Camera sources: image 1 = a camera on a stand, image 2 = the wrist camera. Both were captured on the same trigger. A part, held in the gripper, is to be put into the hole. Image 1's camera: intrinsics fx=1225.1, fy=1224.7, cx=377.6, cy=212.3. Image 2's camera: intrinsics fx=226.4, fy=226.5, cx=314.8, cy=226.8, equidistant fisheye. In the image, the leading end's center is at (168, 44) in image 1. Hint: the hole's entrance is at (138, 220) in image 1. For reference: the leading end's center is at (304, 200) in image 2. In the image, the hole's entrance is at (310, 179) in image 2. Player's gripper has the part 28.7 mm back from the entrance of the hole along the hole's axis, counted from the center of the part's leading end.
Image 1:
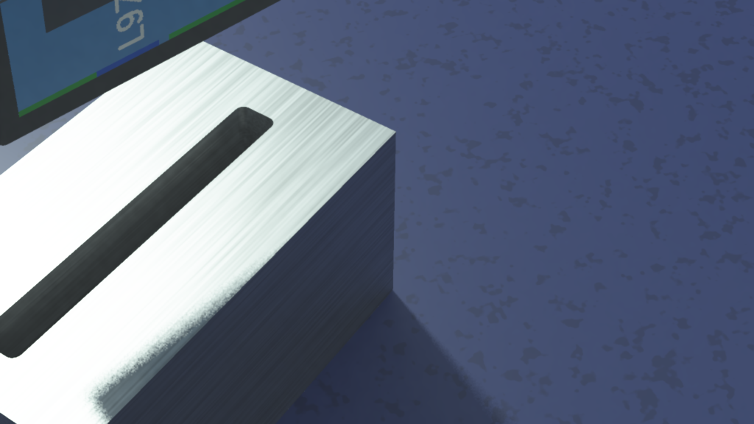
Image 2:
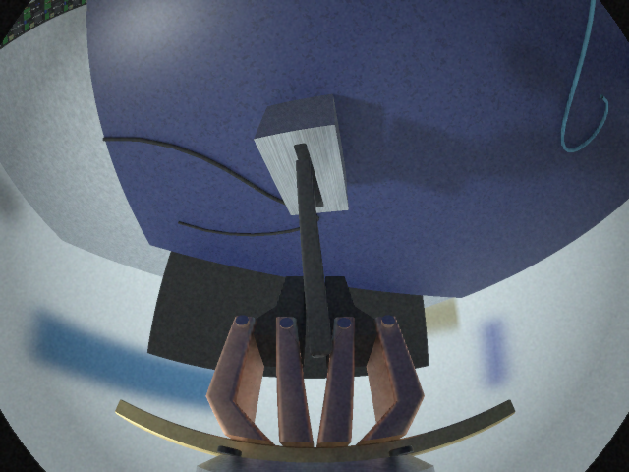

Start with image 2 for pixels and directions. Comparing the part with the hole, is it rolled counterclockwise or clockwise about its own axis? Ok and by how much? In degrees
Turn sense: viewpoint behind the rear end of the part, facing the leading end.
clockwise, 12 deg

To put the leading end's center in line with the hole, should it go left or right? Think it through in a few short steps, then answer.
Leading end at (304, 200), hole at (310, 179)
Gap along the axis ≈ 28.7 mm
Pushed straight in, it lands at (307, 167)
Its miss has a component of 4.4 px left
Scale that way ≈ 1.48 px/mm
Offset = 4.4 / 1.48 = 3.0 mm
=> right

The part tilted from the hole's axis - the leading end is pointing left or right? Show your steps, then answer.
Leading end at (304, 200)
50 mm back along its center line: (312, 284)
If it were straight, that would be at (298, 285)
The difference has a component of 13.8 px right
At about 2.17 px/mm, that's 13.8 / 2.17 = 6.4 mm
Its rear end leans asin(6.4 / 50) = 7° that way, so its leading end points left
=> left

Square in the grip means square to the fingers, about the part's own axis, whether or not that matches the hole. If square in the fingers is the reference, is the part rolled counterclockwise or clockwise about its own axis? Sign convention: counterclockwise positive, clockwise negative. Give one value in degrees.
0

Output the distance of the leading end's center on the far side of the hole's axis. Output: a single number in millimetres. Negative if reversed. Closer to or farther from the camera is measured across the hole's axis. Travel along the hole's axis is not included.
-11.8
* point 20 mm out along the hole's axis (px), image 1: (120, 130)
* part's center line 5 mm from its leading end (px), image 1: (167, 20)
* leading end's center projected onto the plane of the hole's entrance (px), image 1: (189, 177)
